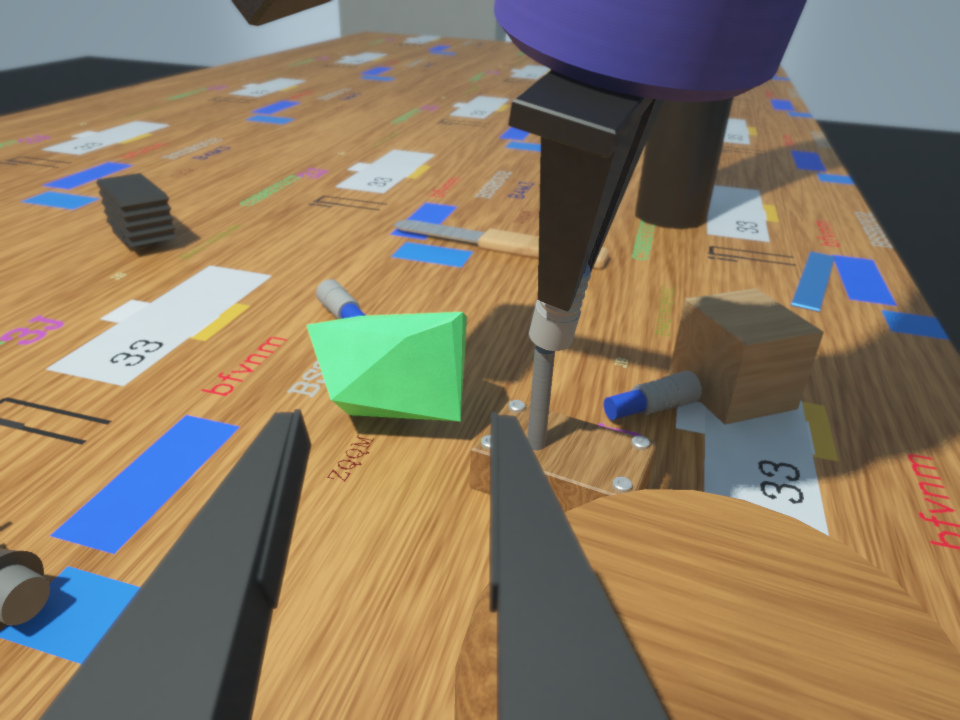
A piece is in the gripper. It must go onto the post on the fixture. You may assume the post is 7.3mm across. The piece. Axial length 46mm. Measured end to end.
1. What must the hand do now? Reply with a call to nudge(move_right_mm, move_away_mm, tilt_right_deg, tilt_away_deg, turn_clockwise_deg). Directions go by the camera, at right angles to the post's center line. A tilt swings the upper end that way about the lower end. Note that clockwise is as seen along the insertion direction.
nudge(-1.5, -0.9, -8, 10, 0)
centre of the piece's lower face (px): (550, 336)
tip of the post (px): (545, 349)
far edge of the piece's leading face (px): (552, 323)
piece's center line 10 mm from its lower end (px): (556, 314)
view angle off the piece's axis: 51°
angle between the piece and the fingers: 0°
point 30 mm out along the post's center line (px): (552, 270)
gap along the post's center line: 5 mm
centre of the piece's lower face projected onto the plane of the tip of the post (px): (549, 348)
